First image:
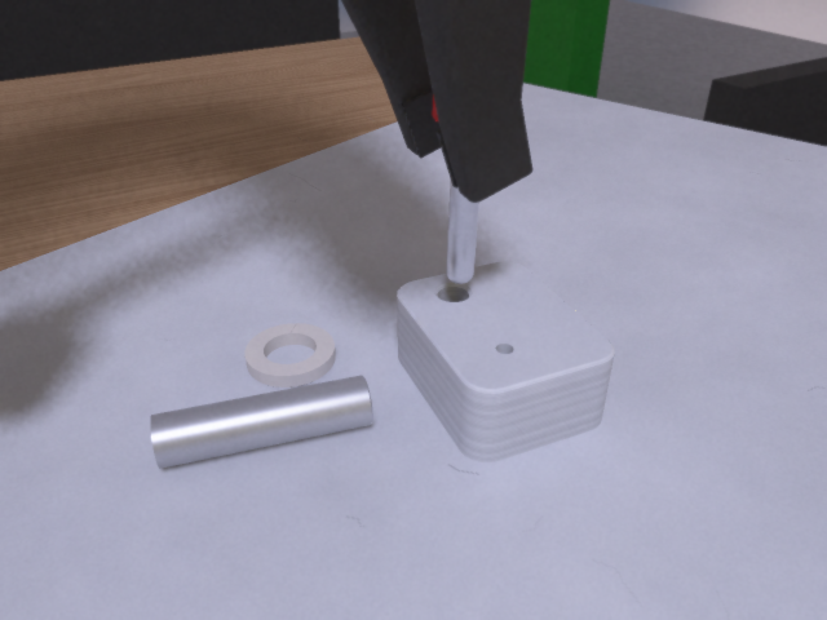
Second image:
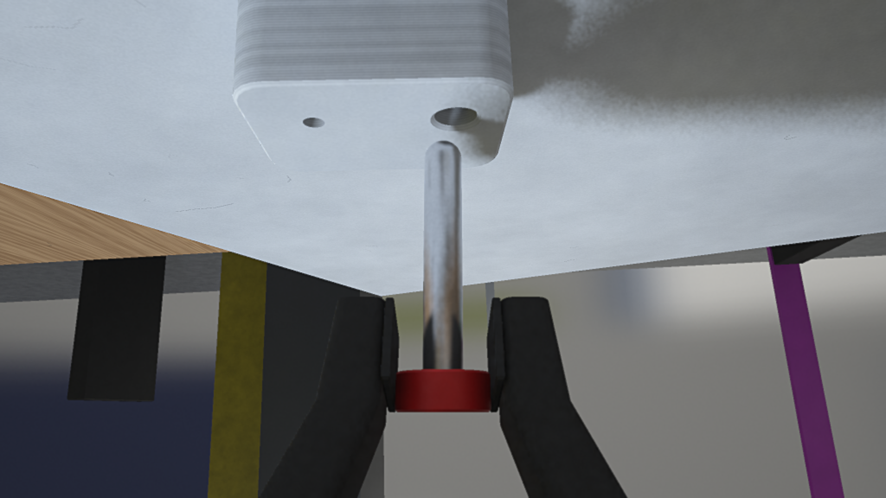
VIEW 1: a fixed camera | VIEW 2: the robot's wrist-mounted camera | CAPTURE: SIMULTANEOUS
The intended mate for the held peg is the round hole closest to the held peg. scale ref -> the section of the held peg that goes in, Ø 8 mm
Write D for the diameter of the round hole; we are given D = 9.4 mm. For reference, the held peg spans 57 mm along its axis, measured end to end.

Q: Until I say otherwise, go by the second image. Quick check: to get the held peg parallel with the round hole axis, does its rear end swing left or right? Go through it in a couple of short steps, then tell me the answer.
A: Tip at (442, 142)
50 mm back along its center line: (442, 376)
If it were straight, that would be at (452, 376)
The difference has a component of 9.3 px left
At about 5.09 px/mm, that's 9.3 / 5.09 = 1.8 mm
Its rear end leans asin(1.8 / 50) = 2° that way, so its tip points right
=> right
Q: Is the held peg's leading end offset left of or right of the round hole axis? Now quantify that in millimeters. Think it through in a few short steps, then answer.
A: Tip at (442, 142), round hole at (455, 119)
Gap along the axis ≈ 5.2 mm
Pushed straight in, it lands at (442, 120)
Its miss has a component of 13.8 px left
Scale that way ≈ 4.55 px/mm
Offset = 13.8 / 4.55 = 3.0 mm
=> left, 3.0 mm
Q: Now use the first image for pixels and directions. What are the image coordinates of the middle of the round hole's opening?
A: (453, 292)
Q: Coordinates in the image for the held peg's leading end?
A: (459, 281)
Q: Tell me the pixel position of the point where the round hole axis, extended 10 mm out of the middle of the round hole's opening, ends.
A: (454, 262)
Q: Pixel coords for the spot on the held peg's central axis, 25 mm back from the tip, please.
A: (464, 204)
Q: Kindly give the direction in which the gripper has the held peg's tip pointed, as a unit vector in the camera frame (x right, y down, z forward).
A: [-0.01, 0.82, 0.57]
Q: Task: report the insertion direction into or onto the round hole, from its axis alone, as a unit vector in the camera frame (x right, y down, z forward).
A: [0.00, 0.84, 0.55]
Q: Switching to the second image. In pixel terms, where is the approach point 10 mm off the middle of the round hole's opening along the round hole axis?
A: (457, 161)
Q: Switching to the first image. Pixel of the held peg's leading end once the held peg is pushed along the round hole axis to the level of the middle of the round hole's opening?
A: (458, 296)
